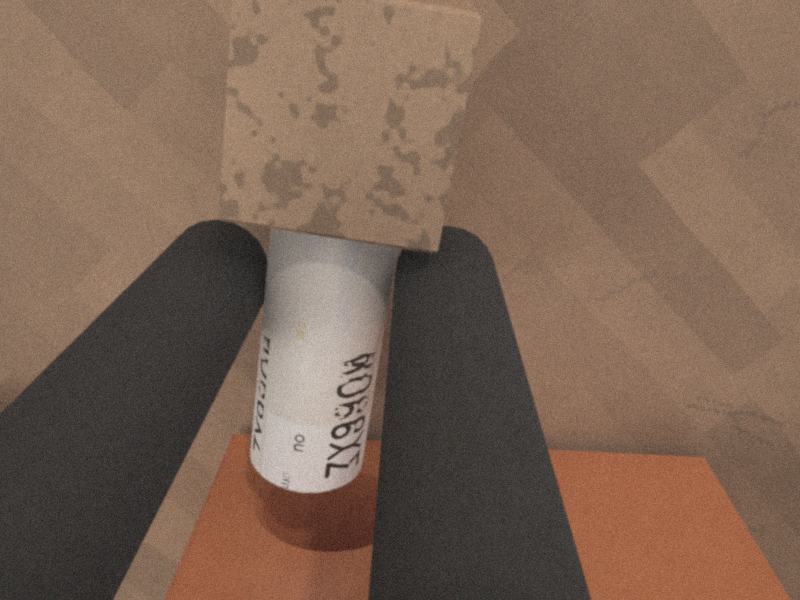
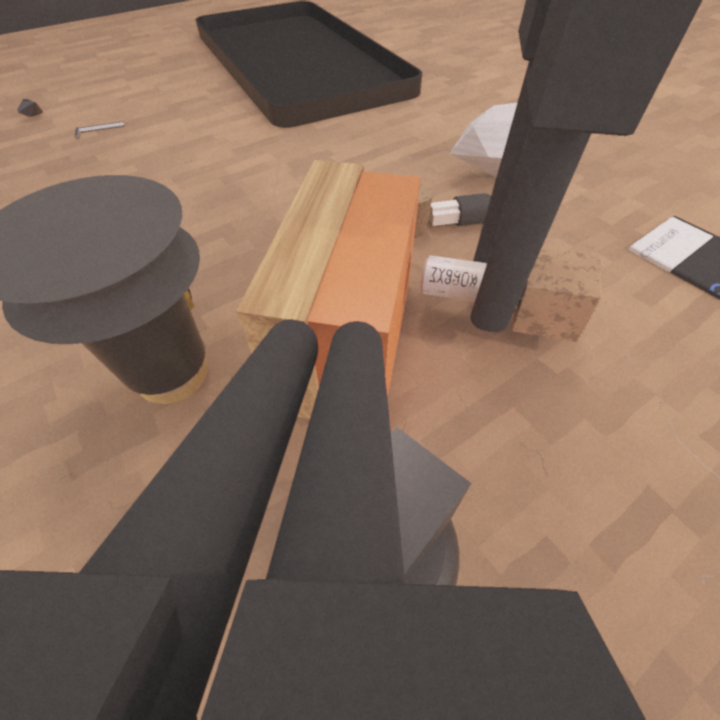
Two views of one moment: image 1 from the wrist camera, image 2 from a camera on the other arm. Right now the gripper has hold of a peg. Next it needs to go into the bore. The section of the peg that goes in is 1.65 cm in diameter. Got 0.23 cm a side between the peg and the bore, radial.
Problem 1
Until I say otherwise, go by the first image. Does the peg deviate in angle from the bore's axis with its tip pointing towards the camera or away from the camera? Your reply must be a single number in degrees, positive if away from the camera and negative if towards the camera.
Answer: 4

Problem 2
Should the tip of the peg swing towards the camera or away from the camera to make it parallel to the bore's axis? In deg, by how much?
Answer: 4° towards

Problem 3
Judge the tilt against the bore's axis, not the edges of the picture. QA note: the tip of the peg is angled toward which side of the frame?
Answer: Left

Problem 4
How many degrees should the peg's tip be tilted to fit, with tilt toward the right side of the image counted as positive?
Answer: 6°

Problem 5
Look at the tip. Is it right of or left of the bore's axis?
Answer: Left

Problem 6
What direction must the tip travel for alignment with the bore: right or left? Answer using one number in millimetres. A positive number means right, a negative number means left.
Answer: 4.0
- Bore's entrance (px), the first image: (332,500)
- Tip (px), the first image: (305,462)
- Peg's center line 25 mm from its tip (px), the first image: (325,313)
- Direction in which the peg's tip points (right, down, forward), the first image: [-0.15, 0.89, 0.42]
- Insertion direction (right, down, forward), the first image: [-0.04, 0.93, 0.37]
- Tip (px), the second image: (424,274)
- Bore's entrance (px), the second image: (407,279)
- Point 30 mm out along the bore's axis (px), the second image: (476,288)
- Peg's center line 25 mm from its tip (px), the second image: (482,283)
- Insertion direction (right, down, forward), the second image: [-0.98, -0.15, 0.13]
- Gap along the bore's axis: 7.0 mm
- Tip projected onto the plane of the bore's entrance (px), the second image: (408,272)
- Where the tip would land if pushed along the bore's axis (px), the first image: (305,501)
